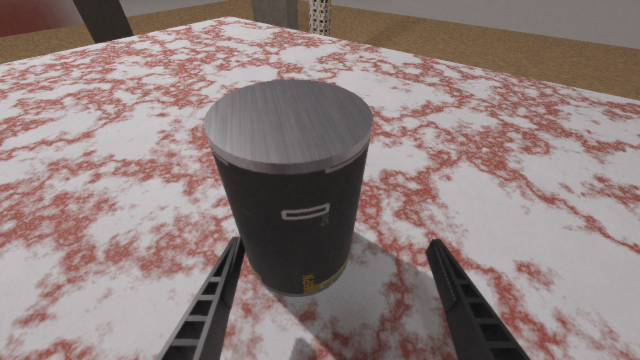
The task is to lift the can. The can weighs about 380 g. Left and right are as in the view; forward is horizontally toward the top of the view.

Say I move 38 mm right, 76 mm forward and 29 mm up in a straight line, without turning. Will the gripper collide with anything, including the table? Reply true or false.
true
